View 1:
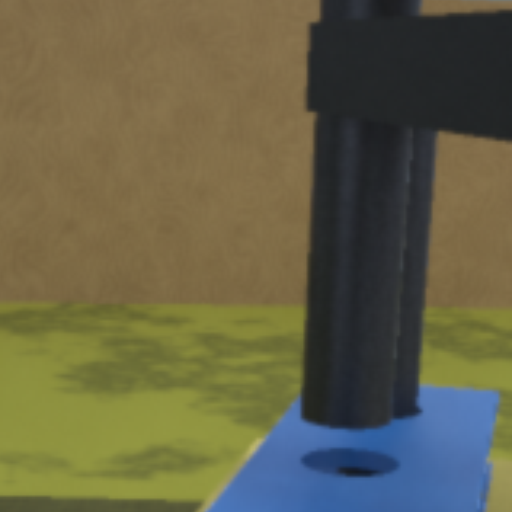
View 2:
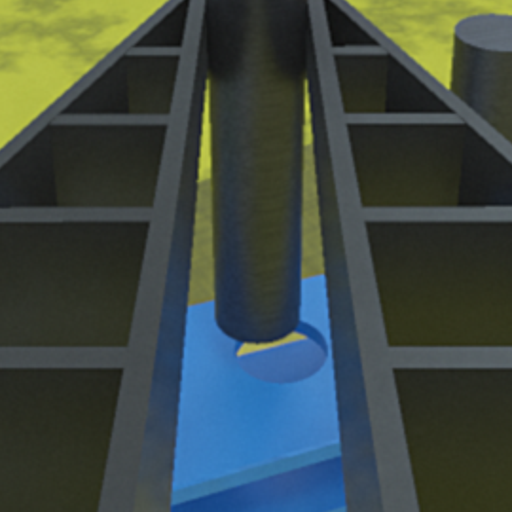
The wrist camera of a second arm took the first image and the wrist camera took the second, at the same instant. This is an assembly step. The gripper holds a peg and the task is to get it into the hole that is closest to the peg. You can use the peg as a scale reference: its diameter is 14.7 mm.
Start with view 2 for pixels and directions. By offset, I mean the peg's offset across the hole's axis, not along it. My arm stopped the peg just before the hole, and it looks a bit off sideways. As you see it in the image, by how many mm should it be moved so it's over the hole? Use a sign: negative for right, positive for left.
-4 mm

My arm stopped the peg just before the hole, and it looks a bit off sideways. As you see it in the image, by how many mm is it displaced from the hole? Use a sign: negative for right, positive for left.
+4 mm

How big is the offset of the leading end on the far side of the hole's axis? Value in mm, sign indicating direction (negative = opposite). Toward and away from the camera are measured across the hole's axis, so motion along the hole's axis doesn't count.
-1

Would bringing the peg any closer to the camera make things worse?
Yes
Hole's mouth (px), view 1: [350, 461]
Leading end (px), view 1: [345, 418]
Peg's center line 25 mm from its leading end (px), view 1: [355, 260]
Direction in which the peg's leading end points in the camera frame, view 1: [-0.05, 0.94, 0.34]
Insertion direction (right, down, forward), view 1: [-0.04, 0.93, 0.36]
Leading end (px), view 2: [257, 314]
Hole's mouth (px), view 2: [281, 348]
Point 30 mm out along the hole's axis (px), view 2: [280, 205]
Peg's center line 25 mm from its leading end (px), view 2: [257, 191]
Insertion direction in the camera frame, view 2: [0.02, 0.90, 0.44]
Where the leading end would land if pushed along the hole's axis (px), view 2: [258, 352]
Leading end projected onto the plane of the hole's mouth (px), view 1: [343, 468]

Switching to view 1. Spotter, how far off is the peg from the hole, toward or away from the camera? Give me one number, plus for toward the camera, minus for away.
+4 mm

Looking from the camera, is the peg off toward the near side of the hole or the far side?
Near side

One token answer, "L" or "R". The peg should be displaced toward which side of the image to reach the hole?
R
